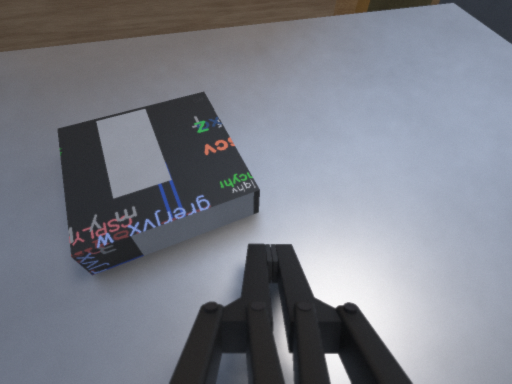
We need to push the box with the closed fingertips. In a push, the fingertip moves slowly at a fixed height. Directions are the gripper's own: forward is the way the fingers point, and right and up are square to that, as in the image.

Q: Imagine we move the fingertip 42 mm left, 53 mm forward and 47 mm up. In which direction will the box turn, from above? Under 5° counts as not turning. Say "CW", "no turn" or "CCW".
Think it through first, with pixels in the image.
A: The push goes from (269, 254) to (202, 154).
In the image, it goes mostly up.
The center of mass is at (156, 169).
The push's line passes right of the center of mass.
Pushing up, right of the center of mass, turns it counterclockwise.
Answer: CCW
